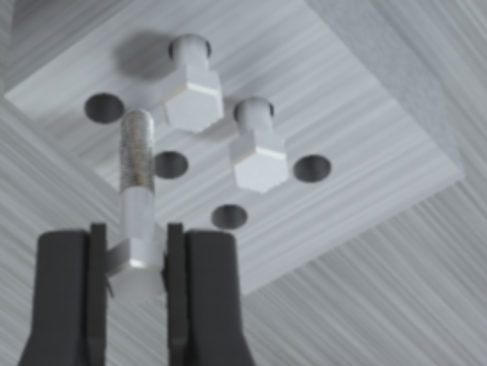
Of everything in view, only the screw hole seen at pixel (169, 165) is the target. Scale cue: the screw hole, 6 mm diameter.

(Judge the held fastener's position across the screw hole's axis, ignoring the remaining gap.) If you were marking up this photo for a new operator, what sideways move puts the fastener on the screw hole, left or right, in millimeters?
Right, 4.8 mm
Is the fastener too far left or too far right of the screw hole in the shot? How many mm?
Left, 4.8 mm
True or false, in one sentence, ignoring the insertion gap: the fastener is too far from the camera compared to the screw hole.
False, it is not too far from the camera.
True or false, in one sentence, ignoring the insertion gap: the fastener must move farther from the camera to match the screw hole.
True, it must move farther from the camera.
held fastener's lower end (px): [136, 120]
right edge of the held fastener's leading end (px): [153, 120]
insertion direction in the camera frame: [0.00, -0.71, 0.70]
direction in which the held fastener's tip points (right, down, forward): [0.00, -0.71, 0.70]
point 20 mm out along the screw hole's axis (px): [171, 260]
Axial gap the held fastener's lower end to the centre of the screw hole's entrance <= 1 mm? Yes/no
yes
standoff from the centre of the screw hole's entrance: 0.1 mm
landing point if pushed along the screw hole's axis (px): [136, 120]
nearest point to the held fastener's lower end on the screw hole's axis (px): [169, 165]
